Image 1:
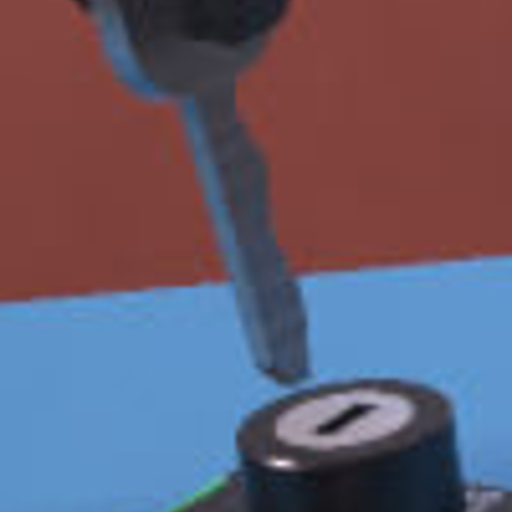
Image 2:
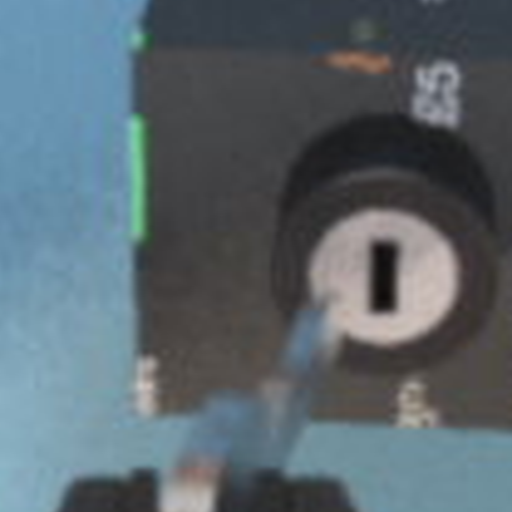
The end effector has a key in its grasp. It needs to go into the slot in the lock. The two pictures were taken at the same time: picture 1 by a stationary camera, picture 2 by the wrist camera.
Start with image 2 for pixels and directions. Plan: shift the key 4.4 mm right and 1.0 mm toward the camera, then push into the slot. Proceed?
Not yet. Tilt the key's back end 9.3° right, pivoting on its tip. Then make that move, and guide it straight in.
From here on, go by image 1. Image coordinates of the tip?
(295, 381)
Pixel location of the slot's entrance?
(343, 419)
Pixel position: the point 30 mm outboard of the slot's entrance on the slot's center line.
(299, 134)
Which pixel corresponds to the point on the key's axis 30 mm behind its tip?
(211, 93)
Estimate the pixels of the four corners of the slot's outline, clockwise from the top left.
(307, 433), (356, 402), (380, 406), (330, 437)
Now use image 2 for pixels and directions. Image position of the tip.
(331, 302)
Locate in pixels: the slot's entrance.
(383, 277)
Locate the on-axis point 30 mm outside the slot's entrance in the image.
(373, 446)
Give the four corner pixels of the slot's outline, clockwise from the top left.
(369, 238), (401, 239), (397, 315), (366, 314)
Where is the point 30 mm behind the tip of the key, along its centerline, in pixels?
(251, 470)
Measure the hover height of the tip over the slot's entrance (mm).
3.8 mm
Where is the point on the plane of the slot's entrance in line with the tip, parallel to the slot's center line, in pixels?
(333, 283)
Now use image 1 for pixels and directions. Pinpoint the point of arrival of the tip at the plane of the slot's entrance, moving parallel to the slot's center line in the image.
(301, 417)
